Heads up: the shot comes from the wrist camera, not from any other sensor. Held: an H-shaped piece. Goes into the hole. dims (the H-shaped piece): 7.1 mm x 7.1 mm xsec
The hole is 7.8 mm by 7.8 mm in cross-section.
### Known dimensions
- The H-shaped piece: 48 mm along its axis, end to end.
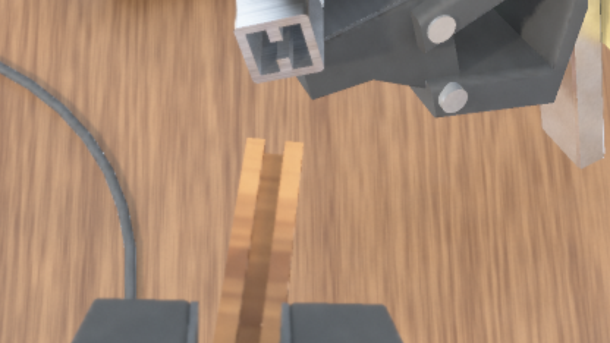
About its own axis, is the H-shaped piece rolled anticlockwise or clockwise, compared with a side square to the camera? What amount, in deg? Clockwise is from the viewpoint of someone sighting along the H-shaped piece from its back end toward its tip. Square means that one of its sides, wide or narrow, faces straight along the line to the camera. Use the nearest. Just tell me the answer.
Anticlockwise, 3 deg
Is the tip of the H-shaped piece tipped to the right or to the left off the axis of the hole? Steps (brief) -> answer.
Tip at (274, 160)
20 mm back along its center line: (258, 277)
If it were straight, that would be at (269, 287)
The difference has a component of 11.7 px to the left
At about 8.72 px/mm, that's 11.7 / 8.72 = 1.3 mm
Its back end leans asin(1.3 / 20) = 4° that way, so its tip points to the right
=> Right
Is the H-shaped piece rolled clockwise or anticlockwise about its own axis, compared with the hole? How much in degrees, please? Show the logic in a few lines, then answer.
Across its tip, its midline runs from (246, 157) to (301, 162)
Matched to the hole, that would run from (247, 164) to (301, 156)
So it's rolled about 17° clockwise
=> Clockwise, 17 deg
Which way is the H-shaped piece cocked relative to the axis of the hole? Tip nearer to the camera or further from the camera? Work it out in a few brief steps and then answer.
If it were straight, the H-shaped piece would be seen about 47° from end-on
It's seen about 42° from end-on
Its back end leans 47 - 42 = 5° nearer to the camera, so its tip points further from the camera
=> Further
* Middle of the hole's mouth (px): (279, 50)
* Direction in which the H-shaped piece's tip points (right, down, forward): [0.10, -0.74, 0.67]
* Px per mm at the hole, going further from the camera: 5.5
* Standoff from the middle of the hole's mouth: 21.0 mm
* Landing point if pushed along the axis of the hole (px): (277, 49)
